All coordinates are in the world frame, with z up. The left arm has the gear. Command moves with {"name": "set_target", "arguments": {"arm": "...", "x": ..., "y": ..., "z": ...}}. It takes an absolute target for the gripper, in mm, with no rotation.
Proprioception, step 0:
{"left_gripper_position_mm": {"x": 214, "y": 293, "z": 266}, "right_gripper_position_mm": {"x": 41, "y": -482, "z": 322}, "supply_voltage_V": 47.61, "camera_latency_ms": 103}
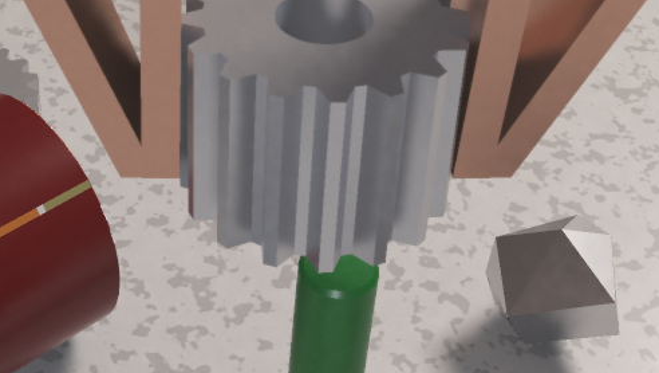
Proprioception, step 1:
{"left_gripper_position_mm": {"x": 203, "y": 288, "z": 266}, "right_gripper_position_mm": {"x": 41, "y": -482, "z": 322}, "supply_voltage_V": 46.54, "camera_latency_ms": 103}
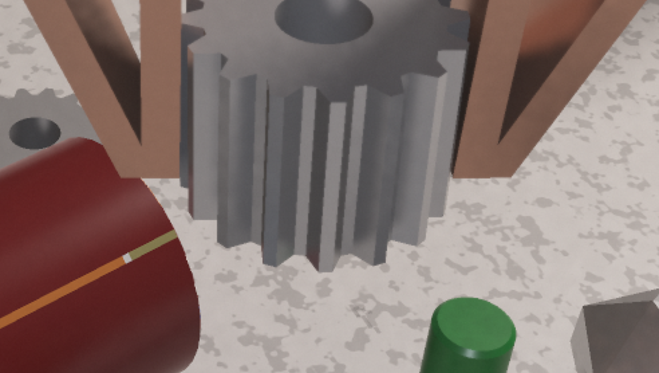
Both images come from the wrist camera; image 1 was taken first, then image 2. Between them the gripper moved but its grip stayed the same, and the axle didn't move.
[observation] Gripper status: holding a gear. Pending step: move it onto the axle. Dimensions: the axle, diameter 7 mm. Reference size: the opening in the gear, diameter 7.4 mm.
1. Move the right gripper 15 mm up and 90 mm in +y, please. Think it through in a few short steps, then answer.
Now at {"x": 41, "y": -482, "z": 322}
Move by {"x": 0, "y": 90, "z": 15}
x: 41 + 0 = 41
y: -482 + 90 = -392
z: 322 + 15 = 337
Answer: {"name": "set_target", "arguments": {"arm": "right", "x": 41, "y": -392, "z": 337}}
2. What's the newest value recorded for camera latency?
103 ms
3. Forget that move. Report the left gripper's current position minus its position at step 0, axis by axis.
{"x": -11, "y": -5, "z": 0}
